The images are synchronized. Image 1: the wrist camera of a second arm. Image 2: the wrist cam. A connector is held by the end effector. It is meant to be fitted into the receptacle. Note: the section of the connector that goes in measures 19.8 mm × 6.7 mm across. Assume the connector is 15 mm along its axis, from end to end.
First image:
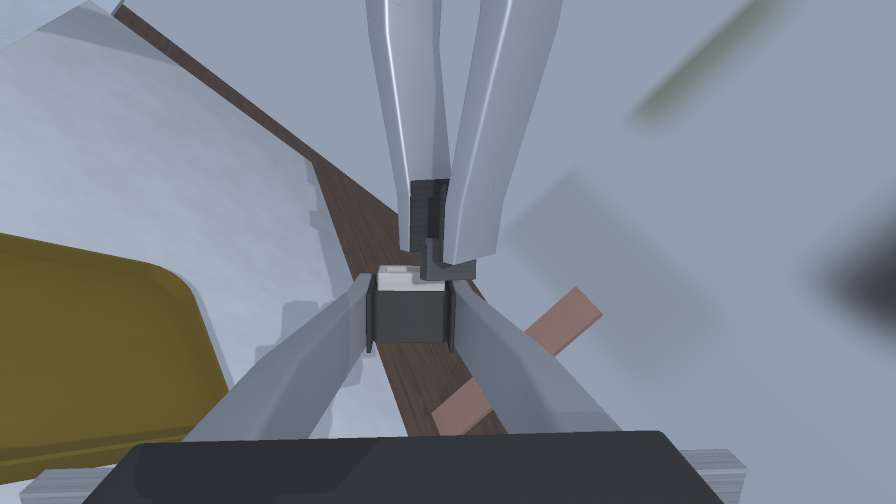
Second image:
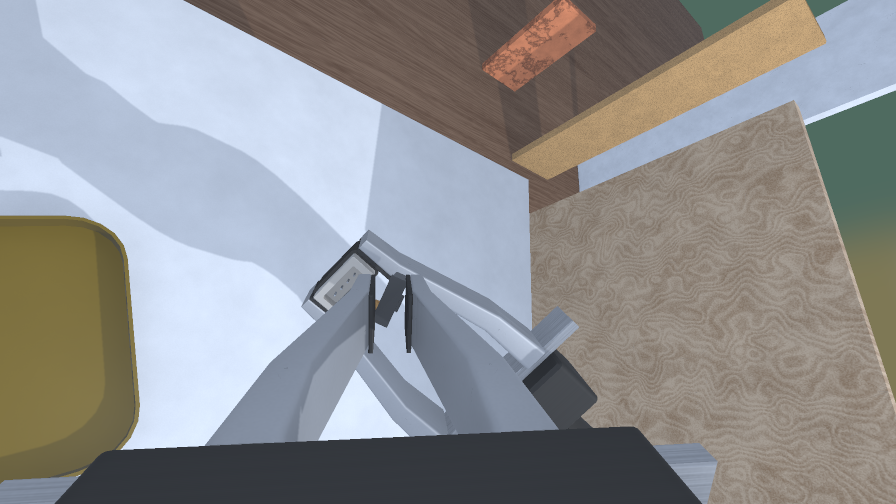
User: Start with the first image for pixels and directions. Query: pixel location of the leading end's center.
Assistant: (448, 279)
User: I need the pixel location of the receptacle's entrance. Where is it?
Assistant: (411, 269)
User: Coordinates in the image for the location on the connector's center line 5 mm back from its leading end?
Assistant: (448, 265)
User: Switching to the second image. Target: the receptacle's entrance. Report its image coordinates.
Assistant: (343, 286)
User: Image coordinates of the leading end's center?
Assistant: (394, 294)
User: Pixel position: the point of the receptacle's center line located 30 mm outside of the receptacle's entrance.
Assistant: (332, 311)
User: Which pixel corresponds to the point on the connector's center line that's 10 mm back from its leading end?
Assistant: (390, 299)
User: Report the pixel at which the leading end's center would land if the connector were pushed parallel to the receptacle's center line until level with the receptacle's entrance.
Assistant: (394, 293)
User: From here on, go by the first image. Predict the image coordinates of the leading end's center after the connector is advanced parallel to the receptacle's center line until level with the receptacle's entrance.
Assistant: (448, 282)
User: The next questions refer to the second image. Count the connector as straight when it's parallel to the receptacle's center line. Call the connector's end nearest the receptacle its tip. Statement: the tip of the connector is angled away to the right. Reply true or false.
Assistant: true
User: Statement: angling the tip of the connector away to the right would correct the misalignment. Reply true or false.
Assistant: false
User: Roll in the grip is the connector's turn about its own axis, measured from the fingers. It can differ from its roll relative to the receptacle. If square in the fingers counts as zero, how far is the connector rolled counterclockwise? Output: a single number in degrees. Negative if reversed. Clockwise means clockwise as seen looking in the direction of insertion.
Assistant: -23
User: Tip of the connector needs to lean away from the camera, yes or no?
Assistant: No
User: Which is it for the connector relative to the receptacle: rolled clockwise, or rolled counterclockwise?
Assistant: Counterclockwise
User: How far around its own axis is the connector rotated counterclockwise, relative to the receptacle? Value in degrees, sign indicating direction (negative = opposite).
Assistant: 20
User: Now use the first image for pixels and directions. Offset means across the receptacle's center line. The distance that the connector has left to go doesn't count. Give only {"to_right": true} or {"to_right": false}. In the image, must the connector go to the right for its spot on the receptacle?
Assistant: {"to_right": false}
